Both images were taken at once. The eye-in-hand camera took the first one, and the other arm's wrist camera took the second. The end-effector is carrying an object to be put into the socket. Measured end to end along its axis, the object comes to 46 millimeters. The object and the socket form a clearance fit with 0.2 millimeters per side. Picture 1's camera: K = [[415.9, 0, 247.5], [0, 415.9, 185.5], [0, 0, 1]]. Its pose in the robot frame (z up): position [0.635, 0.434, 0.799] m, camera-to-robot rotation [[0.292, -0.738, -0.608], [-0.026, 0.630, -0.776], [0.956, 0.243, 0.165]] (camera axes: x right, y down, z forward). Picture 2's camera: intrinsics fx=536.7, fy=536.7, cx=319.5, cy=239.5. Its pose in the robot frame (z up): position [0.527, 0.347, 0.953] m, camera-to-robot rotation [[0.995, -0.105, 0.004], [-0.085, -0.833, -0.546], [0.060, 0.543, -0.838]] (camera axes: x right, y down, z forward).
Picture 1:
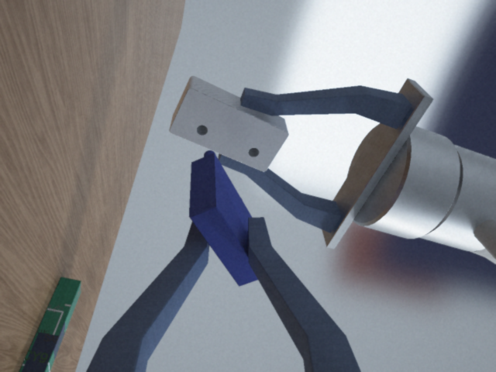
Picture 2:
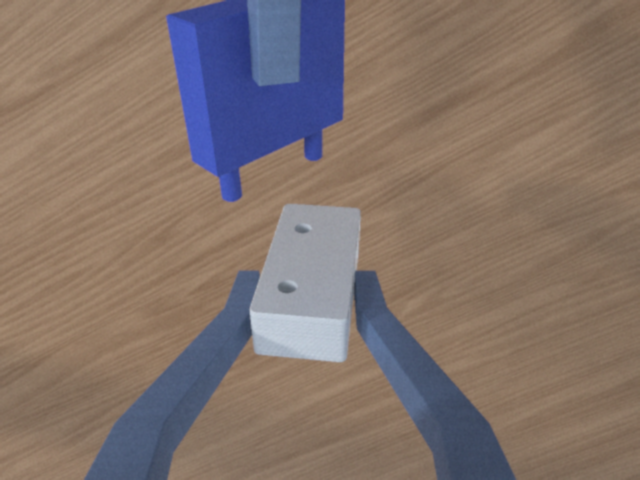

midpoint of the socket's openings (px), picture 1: (228, 141)

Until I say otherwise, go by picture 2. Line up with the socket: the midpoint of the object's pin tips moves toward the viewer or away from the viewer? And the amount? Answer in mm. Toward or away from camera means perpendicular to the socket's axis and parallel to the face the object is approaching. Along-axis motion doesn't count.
1 mm toward

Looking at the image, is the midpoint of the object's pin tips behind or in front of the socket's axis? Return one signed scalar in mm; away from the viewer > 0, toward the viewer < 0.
1

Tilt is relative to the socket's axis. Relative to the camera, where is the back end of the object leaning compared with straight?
Toward the camera

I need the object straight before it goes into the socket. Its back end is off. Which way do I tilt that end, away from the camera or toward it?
Away from the camera.
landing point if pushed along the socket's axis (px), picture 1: (224, 149)
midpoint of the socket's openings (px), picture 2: (295, 255)
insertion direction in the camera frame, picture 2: [0.00, 0.81, 0.58]
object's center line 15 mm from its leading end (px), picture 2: (271, 126)
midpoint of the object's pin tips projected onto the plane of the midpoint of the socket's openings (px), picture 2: (279, 254)
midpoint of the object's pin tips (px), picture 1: (224, 178)
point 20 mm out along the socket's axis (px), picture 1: (228, 162)
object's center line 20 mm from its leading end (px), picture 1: (225, 206)

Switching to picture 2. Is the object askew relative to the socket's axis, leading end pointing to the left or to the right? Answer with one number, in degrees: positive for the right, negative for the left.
1

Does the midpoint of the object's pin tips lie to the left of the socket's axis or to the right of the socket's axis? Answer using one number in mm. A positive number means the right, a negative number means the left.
-5

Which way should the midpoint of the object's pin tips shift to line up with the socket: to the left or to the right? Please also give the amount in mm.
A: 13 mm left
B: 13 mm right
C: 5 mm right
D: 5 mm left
C
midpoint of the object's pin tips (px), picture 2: (275, 176)
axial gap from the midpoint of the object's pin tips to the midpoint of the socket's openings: 27 mm

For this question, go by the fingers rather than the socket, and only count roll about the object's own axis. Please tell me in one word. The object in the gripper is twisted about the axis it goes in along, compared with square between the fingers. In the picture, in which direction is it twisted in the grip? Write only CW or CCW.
CCW

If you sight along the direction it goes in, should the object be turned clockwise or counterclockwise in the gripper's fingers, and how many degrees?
Clockwise, 24 degrees

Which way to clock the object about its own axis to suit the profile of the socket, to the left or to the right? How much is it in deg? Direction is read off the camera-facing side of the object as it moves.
39° right

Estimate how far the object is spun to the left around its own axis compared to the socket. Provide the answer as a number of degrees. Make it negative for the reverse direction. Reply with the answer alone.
39
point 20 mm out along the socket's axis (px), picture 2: (293, 199)

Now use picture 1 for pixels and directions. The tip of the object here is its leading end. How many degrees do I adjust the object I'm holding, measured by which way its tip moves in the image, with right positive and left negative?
2°

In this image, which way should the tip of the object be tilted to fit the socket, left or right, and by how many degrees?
Right, 2 degrees
